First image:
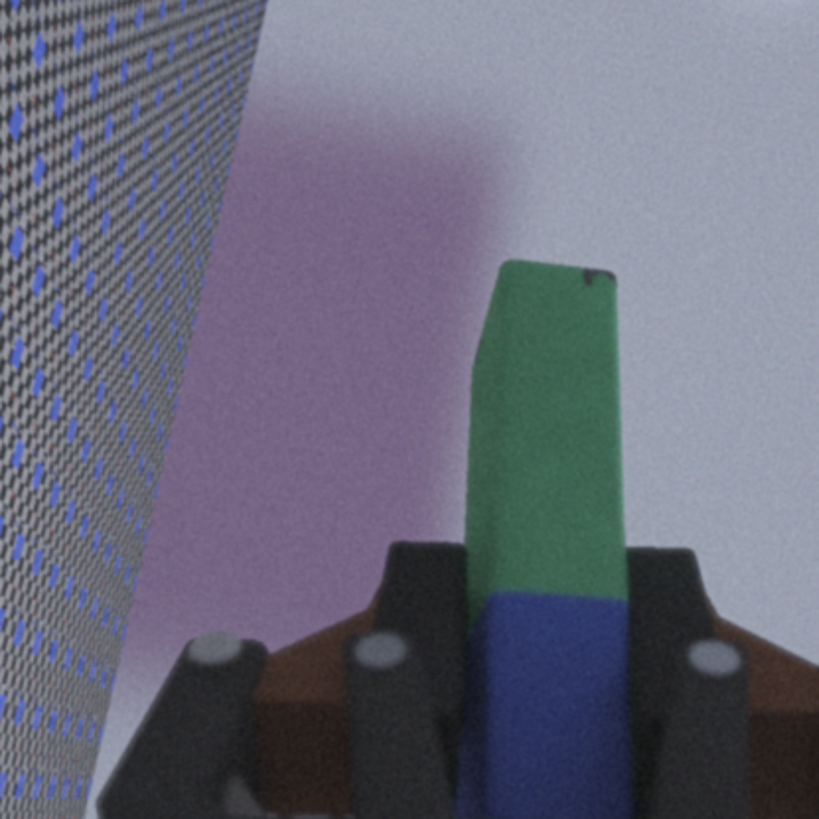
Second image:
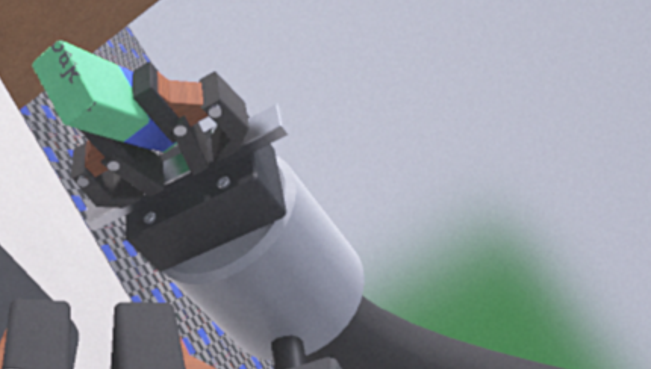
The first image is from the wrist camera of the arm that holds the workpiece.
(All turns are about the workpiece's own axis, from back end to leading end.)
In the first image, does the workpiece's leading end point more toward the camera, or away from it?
Away
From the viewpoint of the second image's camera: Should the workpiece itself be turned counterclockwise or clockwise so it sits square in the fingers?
Clockwise
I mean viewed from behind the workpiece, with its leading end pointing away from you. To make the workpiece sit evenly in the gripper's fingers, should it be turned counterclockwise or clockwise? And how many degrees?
Counterclockwise, 8.8 degrees
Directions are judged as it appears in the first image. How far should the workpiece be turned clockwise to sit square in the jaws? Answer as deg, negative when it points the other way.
-8.8
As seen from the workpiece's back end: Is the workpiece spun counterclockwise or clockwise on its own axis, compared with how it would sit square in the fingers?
Clockwise
